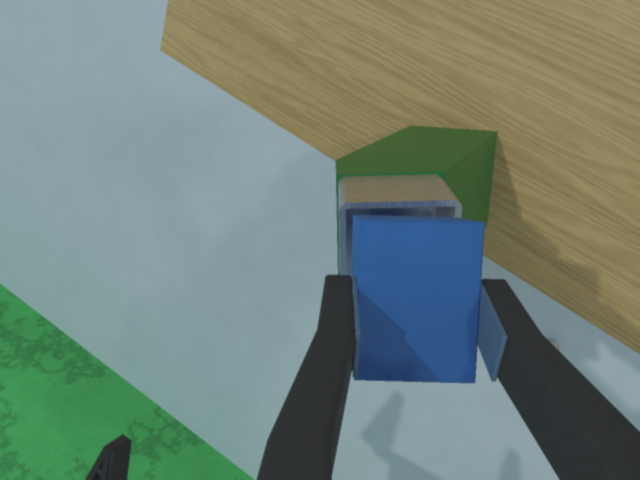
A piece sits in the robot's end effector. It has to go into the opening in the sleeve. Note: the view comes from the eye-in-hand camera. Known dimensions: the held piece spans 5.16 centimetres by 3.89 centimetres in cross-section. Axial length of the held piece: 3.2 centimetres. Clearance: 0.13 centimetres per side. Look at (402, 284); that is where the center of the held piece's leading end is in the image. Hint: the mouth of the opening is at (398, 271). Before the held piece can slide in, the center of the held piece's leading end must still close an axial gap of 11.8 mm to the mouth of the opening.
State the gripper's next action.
Swing the piece's rear end 6° to the left and 17° away from the viewer, pivoting on its leading end. Roll it 3° anticlockwise, as seen from its rear end. Then guide it straight in.
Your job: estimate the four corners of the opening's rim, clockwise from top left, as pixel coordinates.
(345, 208), (455, 206), (445, 328), (347, 329)
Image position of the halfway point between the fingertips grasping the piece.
(413, 298)
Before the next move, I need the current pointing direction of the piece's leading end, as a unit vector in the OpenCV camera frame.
[0.00, -0.09, 1.00]
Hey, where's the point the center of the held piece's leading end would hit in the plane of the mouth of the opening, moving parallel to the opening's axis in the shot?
(398, 270)
